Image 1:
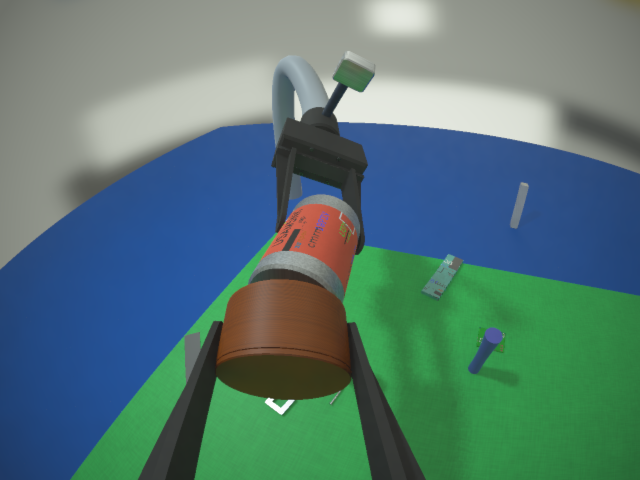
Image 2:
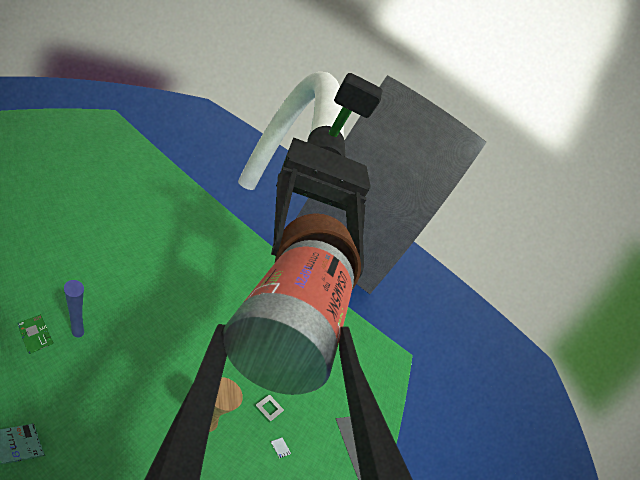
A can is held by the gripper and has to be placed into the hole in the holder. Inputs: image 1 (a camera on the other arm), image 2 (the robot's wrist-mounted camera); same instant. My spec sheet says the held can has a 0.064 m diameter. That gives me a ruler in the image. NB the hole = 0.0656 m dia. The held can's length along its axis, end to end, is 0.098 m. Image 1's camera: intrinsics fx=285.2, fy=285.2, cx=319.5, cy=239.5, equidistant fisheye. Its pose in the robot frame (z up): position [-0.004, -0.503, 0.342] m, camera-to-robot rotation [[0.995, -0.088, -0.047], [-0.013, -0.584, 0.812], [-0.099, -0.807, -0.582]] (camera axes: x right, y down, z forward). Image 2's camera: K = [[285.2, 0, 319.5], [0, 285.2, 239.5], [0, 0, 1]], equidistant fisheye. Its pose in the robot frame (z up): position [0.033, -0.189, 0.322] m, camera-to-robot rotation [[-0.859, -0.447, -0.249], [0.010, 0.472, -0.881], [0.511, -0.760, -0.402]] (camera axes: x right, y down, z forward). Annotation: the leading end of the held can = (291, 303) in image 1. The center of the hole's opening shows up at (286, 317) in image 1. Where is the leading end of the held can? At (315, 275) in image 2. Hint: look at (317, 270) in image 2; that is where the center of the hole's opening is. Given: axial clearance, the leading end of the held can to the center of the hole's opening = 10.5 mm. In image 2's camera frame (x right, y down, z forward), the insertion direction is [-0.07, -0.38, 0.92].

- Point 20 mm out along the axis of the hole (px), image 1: (287, 292)
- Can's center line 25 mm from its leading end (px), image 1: (302, 278)
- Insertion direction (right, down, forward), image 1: [0.02, 0.67, -0.74]
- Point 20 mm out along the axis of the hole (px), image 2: (319, 282)
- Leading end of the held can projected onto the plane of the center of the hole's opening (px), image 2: (314, 269)
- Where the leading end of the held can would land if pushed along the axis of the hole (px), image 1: (290, 317)
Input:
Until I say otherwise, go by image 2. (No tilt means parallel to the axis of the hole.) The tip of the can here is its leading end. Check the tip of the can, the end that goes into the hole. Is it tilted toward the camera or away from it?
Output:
Away from it
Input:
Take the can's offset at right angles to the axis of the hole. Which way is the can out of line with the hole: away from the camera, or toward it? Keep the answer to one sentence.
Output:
It is out of line toward the camera.
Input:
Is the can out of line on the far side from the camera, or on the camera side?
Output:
On the camera side, 1 mm.
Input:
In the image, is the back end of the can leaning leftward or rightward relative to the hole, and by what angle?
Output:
Leftward, 17°
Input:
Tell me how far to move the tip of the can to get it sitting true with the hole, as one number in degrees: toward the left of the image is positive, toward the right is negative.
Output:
17°
